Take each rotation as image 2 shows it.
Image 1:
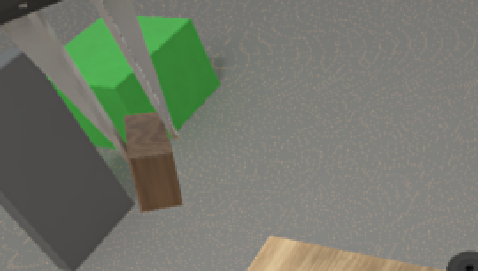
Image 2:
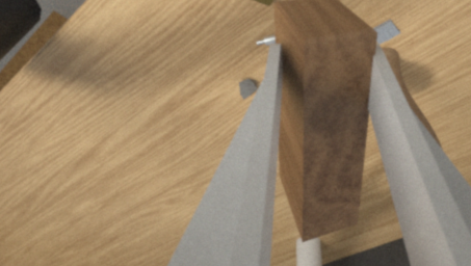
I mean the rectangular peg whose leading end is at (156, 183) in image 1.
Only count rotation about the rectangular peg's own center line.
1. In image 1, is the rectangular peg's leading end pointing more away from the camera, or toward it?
Toward

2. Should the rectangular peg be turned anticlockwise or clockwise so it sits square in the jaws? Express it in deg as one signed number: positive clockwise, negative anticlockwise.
18

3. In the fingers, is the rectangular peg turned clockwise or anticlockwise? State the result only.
Anticlockwise
